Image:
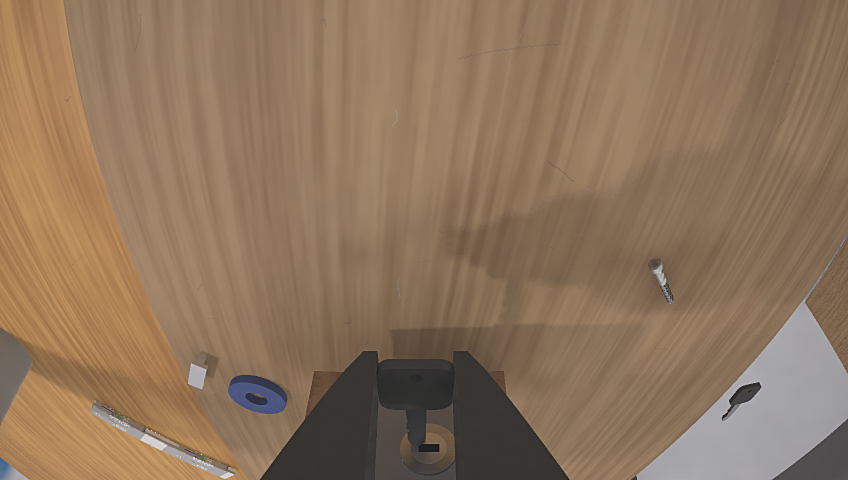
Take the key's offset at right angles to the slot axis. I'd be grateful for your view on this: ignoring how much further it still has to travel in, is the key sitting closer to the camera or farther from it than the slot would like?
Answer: farther
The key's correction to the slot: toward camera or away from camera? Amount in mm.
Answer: Toward camera, 3 mm.
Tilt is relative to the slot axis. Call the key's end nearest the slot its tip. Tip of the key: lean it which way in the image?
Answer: Right
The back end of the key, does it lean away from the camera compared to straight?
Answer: Yes
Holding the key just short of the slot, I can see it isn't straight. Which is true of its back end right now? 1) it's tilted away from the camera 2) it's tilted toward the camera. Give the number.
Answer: 1
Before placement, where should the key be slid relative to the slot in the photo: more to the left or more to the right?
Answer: It should be slid more to the right.
